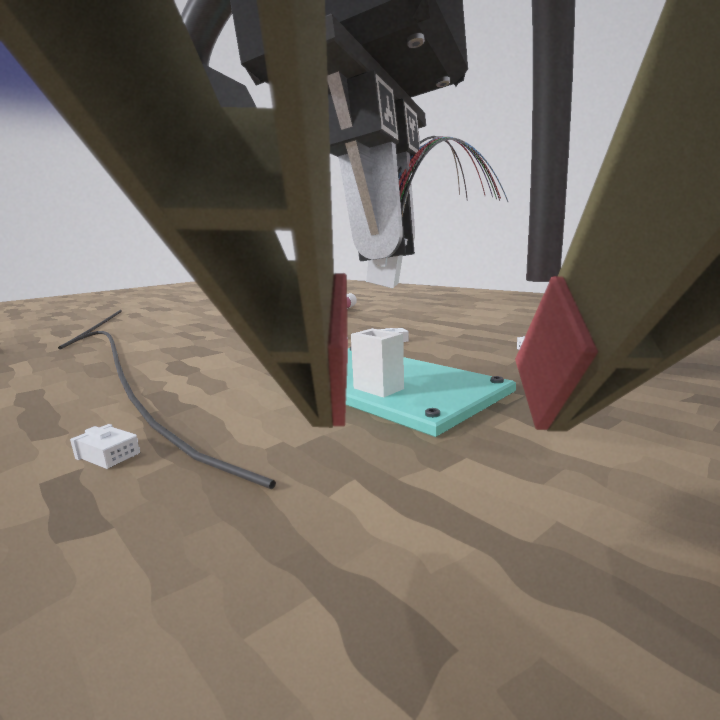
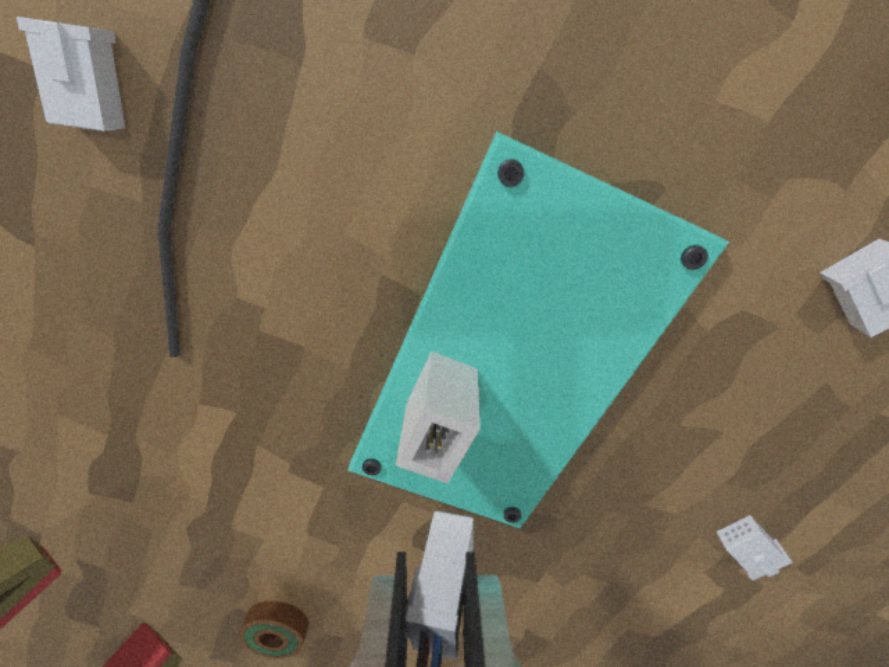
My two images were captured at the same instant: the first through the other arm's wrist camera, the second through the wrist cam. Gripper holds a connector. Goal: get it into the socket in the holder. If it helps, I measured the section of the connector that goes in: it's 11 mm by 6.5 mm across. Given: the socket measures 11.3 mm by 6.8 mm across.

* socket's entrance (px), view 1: (376, 333)
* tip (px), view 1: (382, 282)
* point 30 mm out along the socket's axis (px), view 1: (373, 254)
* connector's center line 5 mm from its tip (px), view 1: (384, 270)
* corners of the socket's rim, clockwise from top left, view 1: (360, 333), (372, 330), (393, 334), (381, 337)
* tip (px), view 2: (454, 529)
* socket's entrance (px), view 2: (436, 447)
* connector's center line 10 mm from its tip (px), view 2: (442, 589)
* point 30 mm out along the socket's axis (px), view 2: (426, 580)
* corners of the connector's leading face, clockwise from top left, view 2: (434, 509), (473, 516), (473, 547), (437, 541)
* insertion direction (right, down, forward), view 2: [0.04, -0.46, 0.89]
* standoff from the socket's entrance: 19 mm
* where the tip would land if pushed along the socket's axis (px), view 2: (456, 453)
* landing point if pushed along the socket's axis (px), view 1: (384, 331)

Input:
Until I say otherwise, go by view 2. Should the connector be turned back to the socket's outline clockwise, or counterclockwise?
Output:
clockwise

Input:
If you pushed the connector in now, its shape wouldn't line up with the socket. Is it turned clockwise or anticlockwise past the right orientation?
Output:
It's turned anticlockwise past it.

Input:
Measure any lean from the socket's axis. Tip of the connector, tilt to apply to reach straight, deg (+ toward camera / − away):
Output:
-14°

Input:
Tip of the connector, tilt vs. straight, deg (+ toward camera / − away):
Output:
14°

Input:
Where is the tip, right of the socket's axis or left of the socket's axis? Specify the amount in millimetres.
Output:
4 mm right

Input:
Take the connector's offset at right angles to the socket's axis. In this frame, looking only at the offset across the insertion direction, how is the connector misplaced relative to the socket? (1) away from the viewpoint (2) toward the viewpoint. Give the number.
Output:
1

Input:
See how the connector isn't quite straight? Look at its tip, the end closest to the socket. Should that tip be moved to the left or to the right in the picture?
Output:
Left

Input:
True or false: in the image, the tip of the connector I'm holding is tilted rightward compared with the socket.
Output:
True

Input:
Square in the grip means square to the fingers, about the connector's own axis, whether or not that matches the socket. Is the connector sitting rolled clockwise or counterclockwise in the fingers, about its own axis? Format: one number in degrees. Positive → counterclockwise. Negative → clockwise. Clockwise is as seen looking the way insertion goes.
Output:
3
